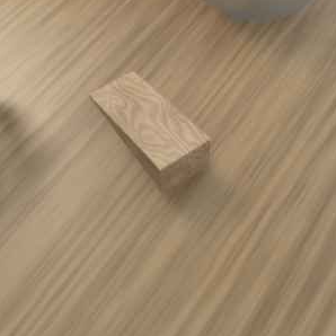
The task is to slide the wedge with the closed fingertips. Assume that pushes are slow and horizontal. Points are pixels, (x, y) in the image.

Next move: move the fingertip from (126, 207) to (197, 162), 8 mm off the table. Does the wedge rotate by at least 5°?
Yes
